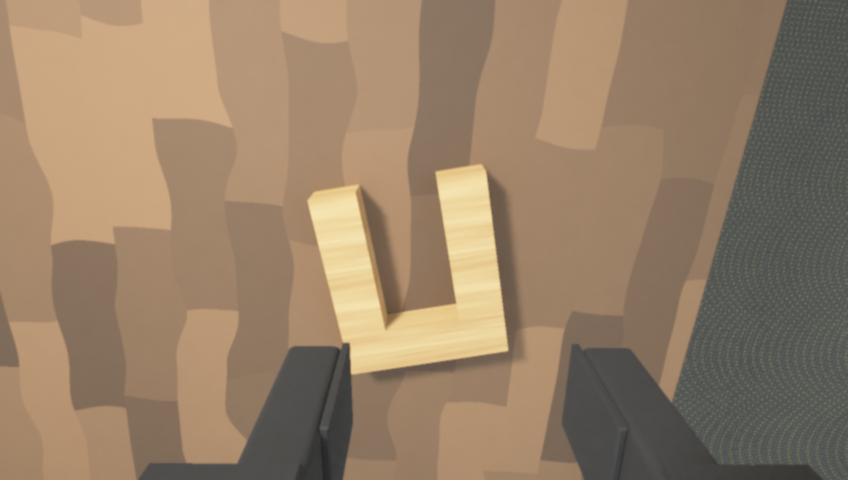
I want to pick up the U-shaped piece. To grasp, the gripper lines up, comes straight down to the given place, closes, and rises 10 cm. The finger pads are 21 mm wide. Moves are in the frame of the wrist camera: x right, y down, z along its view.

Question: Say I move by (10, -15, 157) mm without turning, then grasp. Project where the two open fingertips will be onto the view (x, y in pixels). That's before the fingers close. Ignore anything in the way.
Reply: (414, 269) and (501, 270)

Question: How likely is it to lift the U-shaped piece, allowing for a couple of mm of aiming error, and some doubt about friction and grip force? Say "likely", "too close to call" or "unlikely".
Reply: too close to call

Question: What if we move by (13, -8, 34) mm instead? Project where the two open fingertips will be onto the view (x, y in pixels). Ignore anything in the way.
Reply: (415, 322) and (577, 323)

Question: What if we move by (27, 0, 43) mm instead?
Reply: (461, 342) and (614, 343)
